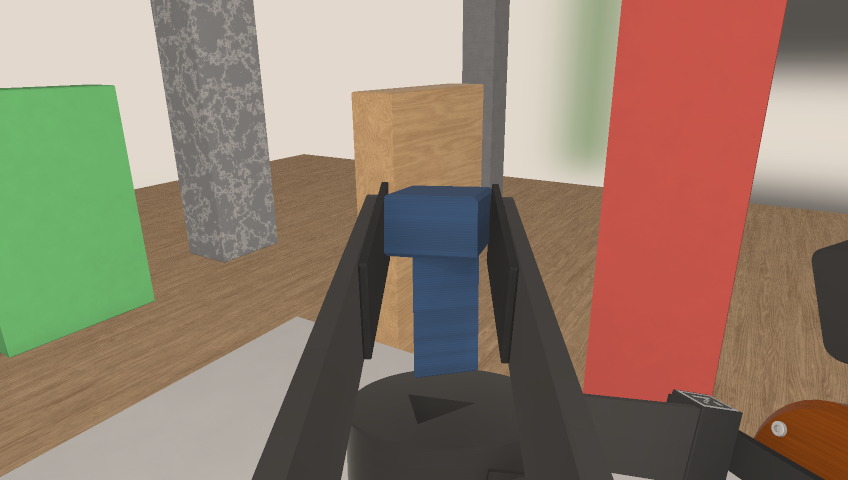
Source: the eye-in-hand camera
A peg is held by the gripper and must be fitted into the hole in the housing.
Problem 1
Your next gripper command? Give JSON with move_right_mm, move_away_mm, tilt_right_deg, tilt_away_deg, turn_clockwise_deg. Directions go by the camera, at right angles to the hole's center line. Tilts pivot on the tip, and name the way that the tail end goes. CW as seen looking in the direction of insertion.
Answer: {"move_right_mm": -2.1, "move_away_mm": -0.4, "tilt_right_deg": -1, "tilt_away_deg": 6, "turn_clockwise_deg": -24}
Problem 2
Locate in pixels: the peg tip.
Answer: (441, 366)
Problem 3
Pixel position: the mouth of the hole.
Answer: (433, 406)
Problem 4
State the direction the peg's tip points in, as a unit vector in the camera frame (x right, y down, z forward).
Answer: [0.01, 0.98, 0.20]
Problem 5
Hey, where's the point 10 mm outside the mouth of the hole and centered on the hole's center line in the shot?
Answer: (433, 368)
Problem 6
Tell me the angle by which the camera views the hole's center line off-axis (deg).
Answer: 67 degrees
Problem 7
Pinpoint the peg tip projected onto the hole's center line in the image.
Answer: (433, 367)
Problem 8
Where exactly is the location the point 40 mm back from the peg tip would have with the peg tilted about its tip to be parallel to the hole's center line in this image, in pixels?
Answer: (438, 209)
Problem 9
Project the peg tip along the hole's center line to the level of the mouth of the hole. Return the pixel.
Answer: (442, 405)
